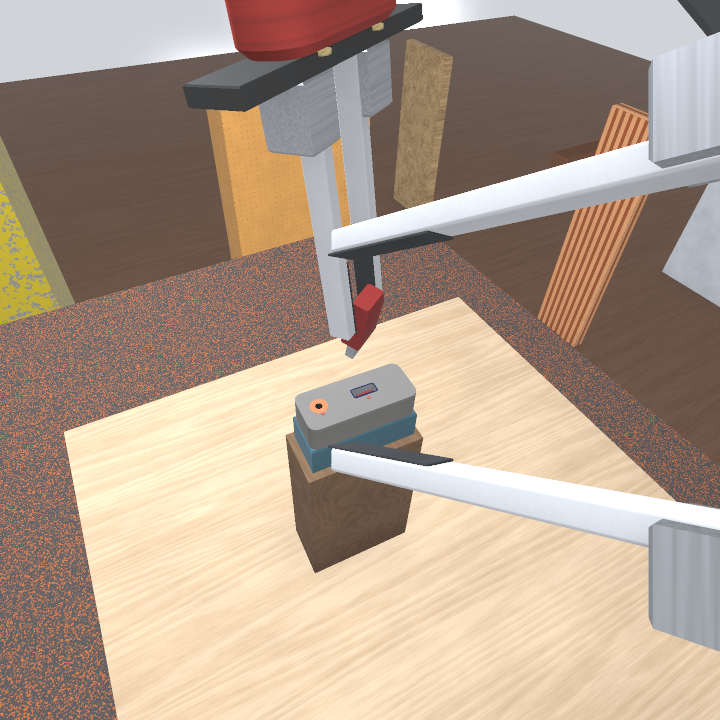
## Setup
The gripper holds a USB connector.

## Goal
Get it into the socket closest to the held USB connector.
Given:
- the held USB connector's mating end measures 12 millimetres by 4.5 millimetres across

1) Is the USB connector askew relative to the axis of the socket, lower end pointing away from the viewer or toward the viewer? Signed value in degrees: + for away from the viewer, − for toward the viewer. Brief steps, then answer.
Lower end at [354, 349]
30 mm back along its center line: [365, 309]
If it were straight, that would be at [356, 301]
The difference has a component of 6.5 px toward the viewer
At about 1.41 px/mm, that's 6.5 / 1.41 = 4.6 mm
Its tail end leans asin(4.6 / 30) = 9° that way, so its lower end points away from the viewer
So: +9
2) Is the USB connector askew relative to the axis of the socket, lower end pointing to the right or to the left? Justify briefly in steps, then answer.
Lower end at [354, 349]
30 mm back along its center line: [365, 309]
If it were straight, that would be at [356, 301]
The difference has a component of 9.2 px to the right
At about 2.22 px/mm, that's 9.2 / 2.22 = 4.1 mm
Its tail end leans asin(4.1 / 30) = 8° that way, so its lower end points to the left
So: Left
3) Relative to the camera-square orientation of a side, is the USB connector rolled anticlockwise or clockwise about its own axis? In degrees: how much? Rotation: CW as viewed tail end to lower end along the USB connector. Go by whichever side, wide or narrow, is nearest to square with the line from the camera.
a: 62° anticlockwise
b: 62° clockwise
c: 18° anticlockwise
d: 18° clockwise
d
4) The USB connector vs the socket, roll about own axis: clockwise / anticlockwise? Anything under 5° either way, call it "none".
Anticlockwise
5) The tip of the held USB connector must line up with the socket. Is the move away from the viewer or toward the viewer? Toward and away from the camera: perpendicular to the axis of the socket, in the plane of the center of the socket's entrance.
Toward
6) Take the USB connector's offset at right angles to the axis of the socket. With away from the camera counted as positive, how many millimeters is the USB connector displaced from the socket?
3.5 mm
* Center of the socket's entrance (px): [364, 390]
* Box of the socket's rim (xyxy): [351, 383, 377, 397]
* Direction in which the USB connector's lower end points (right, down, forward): [-0.15, 0.58, 0.80]
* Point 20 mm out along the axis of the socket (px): [365, 363]
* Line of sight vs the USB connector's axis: 38°
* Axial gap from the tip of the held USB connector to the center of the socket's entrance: 26.2 mm
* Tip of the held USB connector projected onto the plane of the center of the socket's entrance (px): [353, 385]
